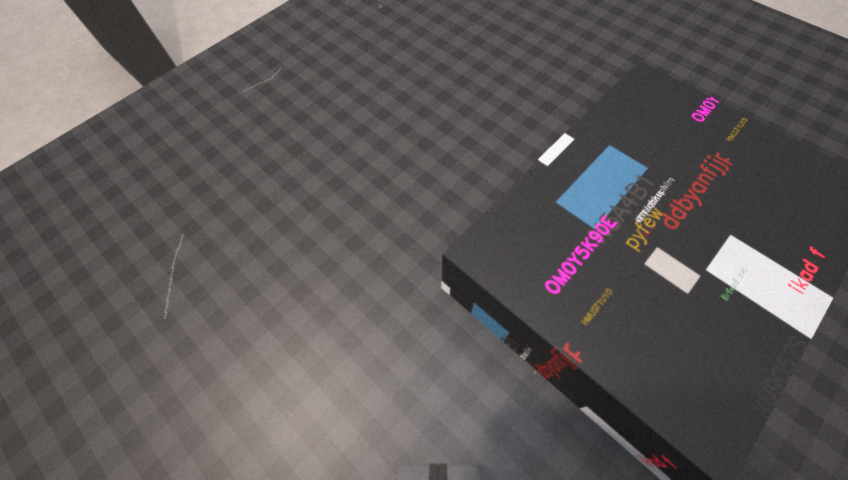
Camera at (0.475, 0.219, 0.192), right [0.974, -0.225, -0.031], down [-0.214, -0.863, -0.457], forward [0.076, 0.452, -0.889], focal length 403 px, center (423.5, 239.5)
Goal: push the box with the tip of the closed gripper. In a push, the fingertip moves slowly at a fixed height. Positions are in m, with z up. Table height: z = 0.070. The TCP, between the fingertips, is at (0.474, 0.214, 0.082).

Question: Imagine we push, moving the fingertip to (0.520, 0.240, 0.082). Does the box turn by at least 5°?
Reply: No.

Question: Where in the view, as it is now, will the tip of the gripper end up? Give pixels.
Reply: (577, 319)

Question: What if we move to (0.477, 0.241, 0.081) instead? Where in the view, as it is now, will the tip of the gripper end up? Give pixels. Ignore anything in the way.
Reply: (425, 356)

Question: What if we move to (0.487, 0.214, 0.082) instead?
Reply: (490, 456)
